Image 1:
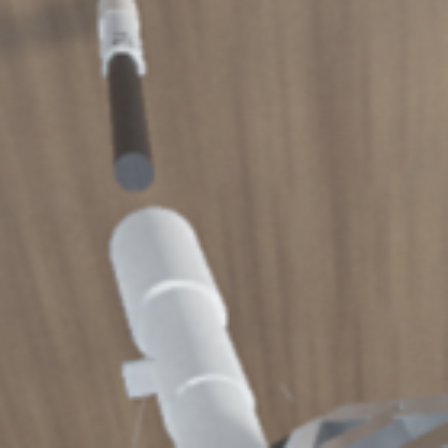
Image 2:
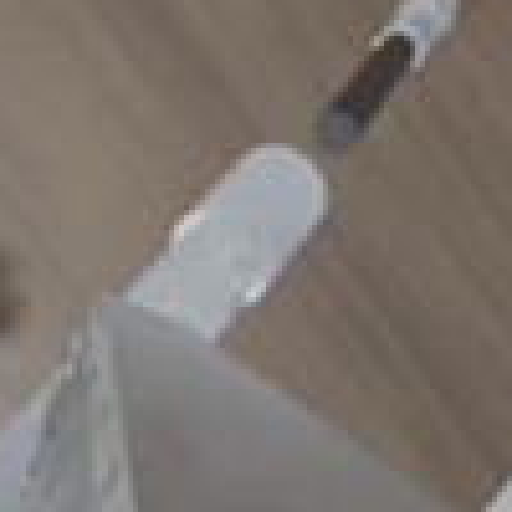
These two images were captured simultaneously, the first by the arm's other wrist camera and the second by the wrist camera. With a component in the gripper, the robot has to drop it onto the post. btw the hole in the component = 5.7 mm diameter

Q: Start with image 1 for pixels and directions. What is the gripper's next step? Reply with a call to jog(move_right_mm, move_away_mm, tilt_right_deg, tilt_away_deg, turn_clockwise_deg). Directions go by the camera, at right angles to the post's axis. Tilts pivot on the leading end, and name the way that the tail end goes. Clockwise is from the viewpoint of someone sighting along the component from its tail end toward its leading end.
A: jog(-1.2, -0.5, -6, 1, 0)
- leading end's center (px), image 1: (153, 248)
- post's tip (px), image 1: (134, 172)
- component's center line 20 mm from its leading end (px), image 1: (183, 336)
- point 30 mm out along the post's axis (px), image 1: (147, 289)
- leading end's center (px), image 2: (279, 190)
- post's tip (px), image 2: (334, 133)
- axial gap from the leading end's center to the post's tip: 19.7 mm
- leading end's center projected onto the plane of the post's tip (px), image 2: (323, 134)
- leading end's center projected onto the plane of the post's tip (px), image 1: (144, 176)
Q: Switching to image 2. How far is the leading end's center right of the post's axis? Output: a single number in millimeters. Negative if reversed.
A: -1.3
